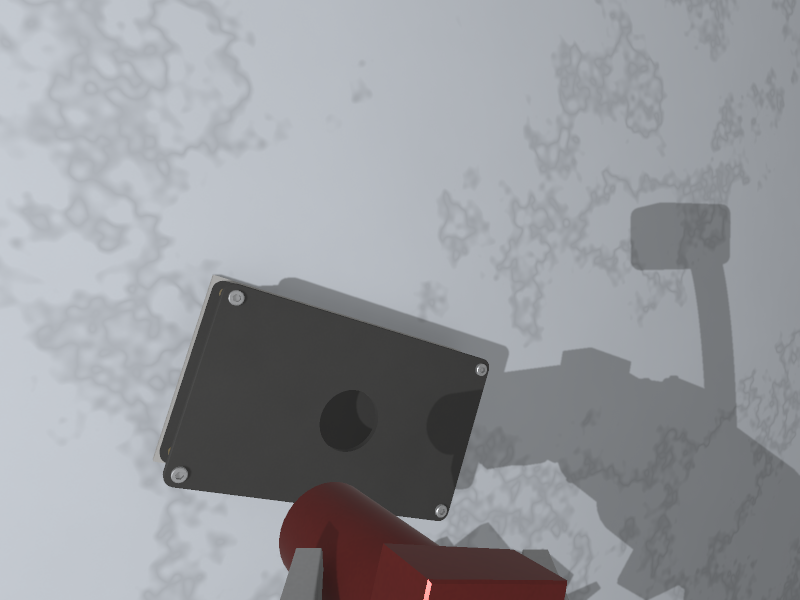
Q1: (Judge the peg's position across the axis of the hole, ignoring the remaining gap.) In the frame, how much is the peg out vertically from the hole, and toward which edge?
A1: 3.4 mm, toward the bottom edge
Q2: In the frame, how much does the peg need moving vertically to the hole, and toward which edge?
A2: 3.4 mm, toward the top edge
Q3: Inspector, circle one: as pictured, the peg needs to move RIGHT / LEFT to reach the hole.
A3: Right
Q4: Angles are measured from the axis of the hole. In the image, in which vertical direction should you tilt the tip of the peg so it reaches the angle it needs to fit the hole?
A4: Up
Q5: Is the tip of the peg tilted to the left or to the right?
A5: The tip is tilted to the left.
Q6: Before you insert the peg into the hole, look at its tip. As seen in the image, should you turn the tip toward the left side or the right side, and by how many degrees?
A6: The right side, 4 degrees
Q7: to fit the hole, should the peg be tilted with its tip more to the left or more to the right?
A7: right
